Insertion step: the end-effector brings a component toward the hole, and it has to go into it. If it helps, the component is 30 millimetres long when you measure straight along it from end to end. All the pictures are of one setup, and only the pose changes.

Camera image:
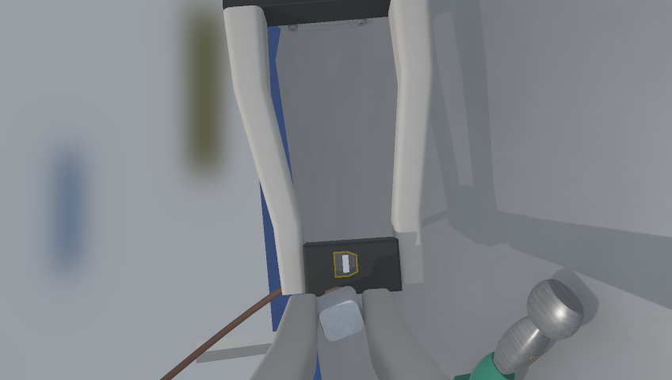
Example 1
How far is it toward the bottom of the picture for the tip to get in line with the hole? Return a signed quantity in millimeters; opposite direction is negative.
-12.1
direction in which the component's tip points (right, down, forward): [-0.02, 0.06, 1.00]
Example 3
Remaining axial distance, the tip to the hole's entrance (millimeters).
Hard to tell when looking along the axis: probably 0 to 10 mm. A look from the side would help.

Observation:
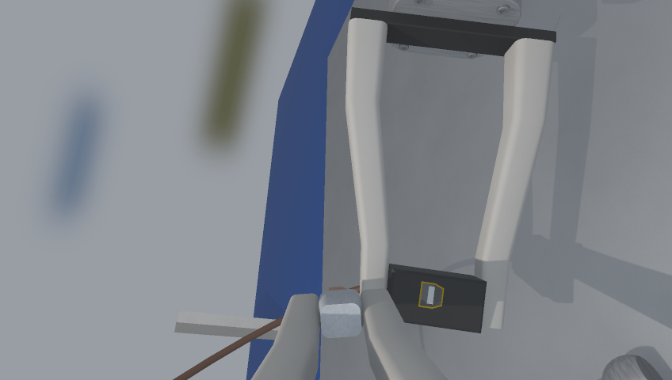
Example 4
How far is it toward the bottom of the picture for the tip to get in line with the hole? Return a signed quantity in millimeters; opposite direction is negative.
-0.4
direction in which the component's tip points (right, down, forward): [0.00, 0.07, 1.00]
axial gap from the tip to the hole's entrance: 1.6 mm

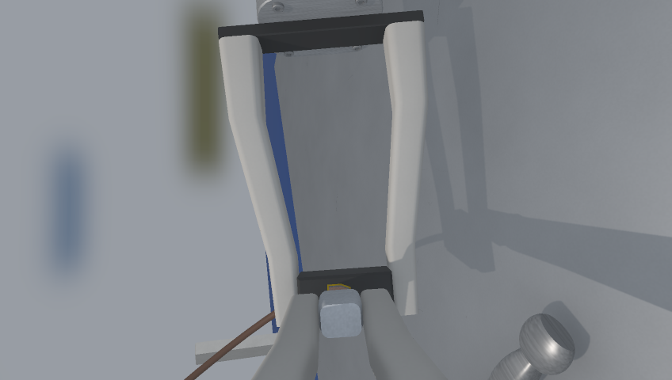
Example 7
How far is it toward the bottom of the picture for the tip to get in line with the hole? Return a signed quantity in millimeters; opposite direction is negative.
0.0
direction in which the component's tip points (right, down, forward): [0.00, 0.07, 1.00]
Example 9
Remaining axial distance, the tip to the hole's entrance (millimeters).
Hard to tell when looking along the axis: probably 0 to 12 mm. A look from the side would help.

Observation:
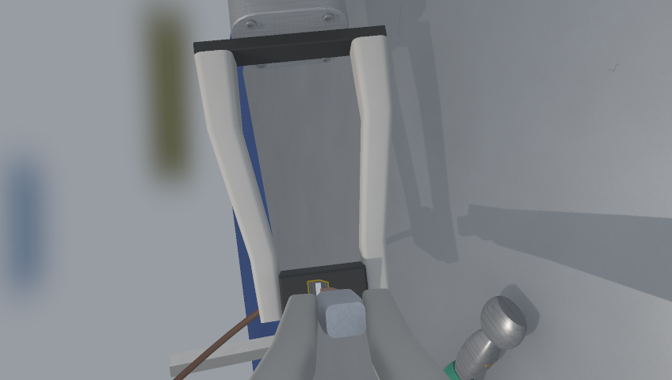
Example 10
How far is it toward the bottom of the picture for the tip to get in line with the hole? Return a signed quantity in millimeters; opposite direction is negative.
0.1
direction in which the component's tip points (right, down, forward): [-0.16, 0.08, 0.98]
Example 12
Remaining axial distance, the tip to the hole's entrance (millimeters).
Hard to tell when looking along the axis: probably 8 to 25 mm. A look from the side would help.

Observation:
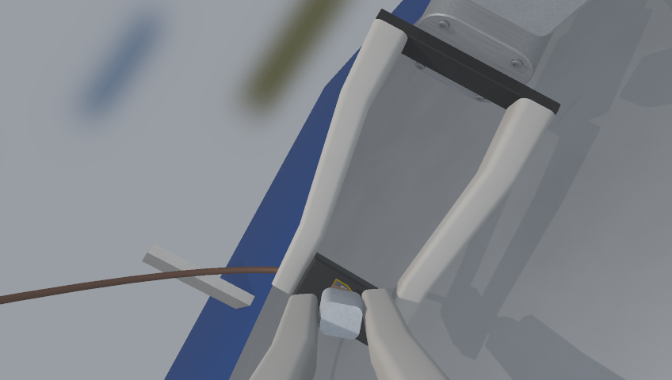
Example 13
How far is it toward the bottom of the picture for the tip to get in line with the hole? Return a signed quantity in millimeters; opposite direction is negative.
0.0
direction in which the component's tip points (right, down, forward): [0.00, 0.07, 1.00]
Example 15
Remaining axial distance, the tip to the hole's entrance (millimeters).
Hard to tell when looking along the axis: probably 0 to 15 mm. A look from the side would help.

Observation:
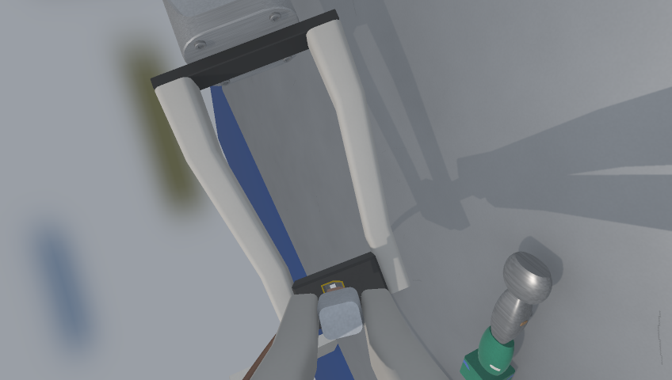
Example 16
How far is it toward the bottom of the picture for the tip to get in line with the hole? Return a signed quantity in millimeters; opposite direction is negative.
0.5
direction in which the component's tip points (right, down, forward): [0.00, 0.07, 1.00]
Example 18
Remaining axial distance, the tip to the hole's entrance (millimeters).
Hard to tell when looking along the axis: probably 5 to 22 mm. A look from the side would help.

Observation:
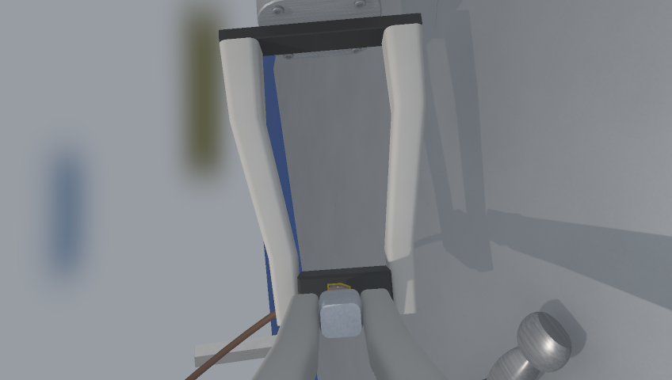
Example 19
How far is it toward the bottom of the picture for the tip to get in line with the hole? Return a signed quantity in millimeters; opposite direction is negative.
0.0
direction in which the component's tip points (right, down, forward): [0.00, 0.07, 1.00]
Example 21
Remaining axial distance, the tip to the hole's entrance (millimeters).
Hard to tell when looking along the axis: probably 0 to 13 mm. A look from the side would help.

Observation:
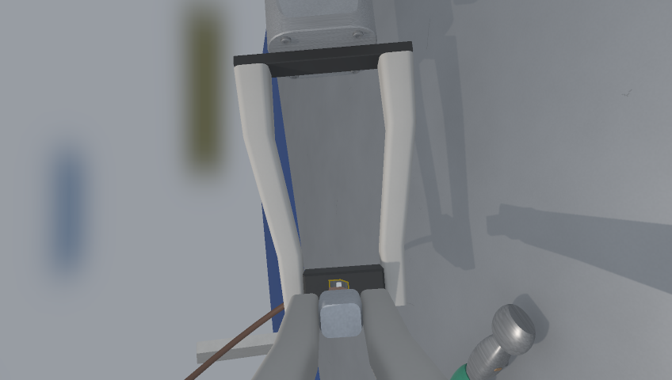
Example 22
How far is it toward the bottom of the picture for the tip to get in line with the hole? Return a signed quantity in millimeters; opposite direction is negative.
2.4
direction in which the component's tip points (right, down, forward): [0.00, 0.07, 1.00]
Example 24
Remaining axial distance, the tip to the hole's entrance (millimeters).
Hard to tell when looking along the axis: probably 20 to 38 mm. A look from the side would help.
